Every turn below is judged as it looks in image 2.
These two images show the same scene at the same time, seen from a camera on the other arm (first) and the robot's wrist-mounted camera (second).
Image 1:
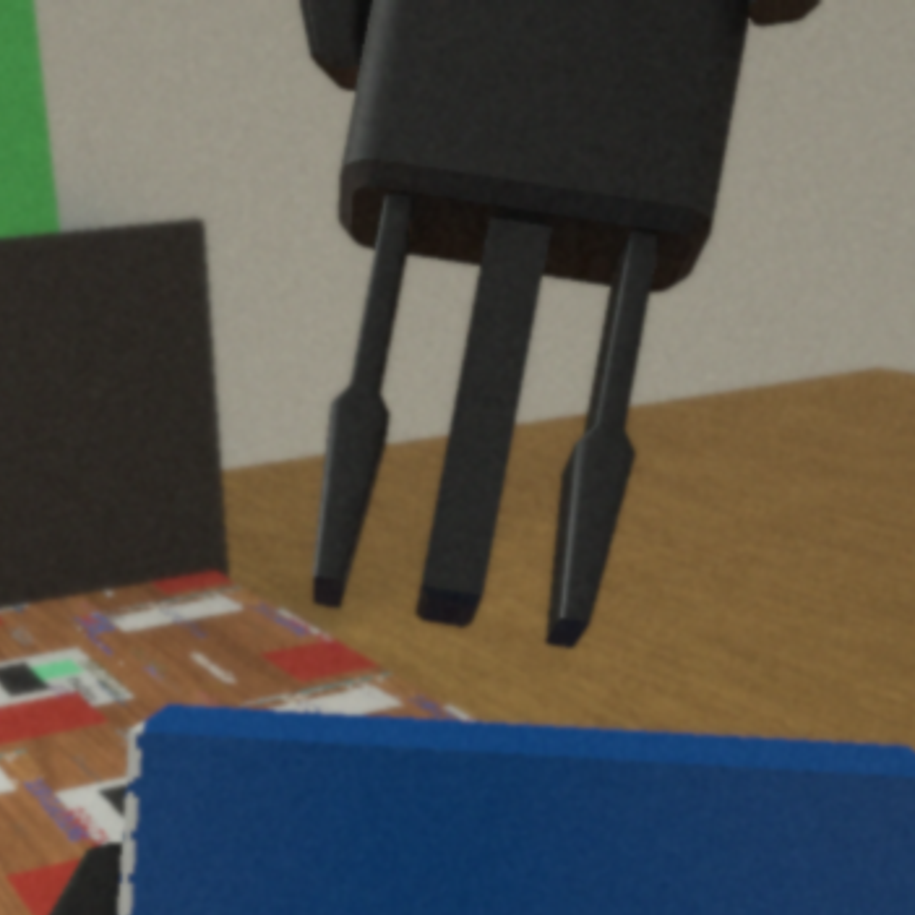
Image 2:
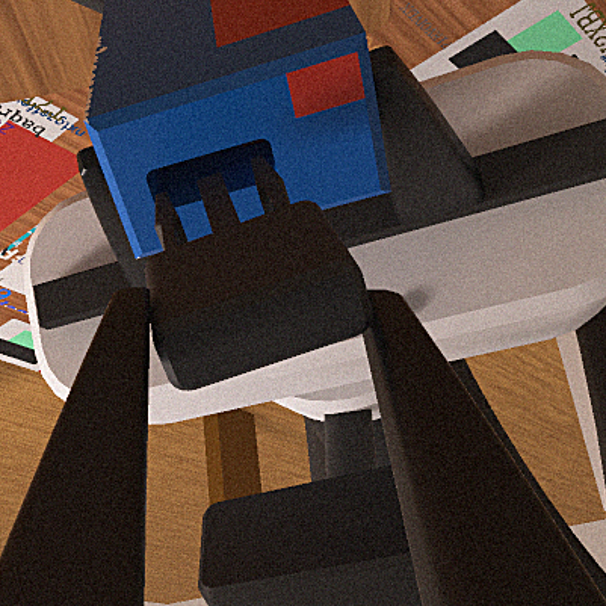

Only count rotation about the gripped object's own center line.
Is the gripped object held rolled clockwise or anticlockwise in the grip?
Anticlockwise

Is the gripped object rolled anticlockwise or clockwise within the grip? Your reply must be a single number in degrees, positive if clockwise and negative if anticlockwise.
-21
